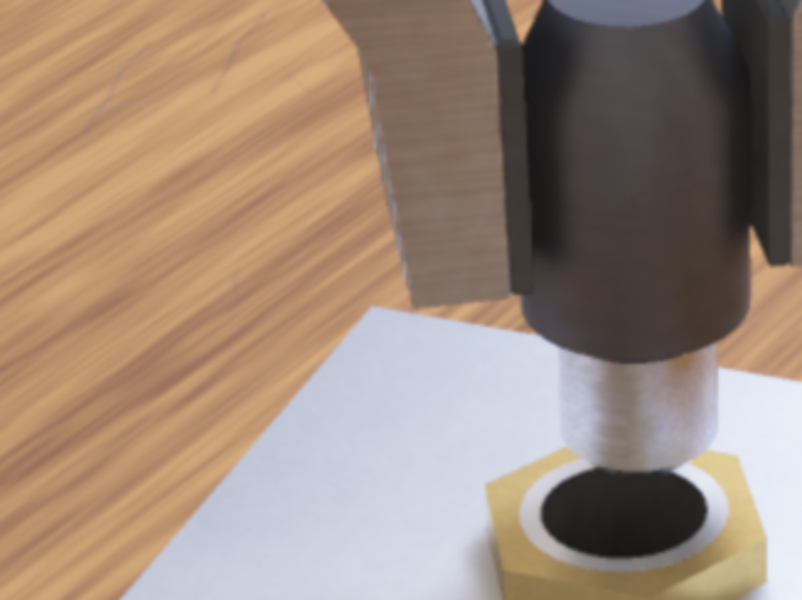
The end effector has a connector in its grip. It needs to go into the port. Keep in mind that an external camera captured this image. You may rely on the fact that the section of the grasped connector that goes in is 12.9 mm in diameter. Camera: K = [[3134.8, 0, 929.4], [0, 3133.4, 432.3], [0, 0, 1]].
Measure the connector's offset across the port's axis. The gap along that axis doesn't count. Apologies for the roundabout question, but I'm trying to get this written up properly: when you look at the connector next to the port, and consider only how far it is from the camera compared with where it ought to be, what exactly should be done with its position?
Move it closer to the camera

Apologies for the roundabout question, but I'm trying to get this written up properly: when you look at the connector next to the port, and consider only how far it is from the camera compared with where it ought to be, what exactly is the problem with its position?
It's too far from the camera

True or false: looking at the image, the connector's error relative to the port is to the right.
True

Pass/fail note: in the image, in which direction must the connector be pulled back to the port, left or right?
Left

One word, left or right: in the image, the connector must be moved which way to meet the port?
left
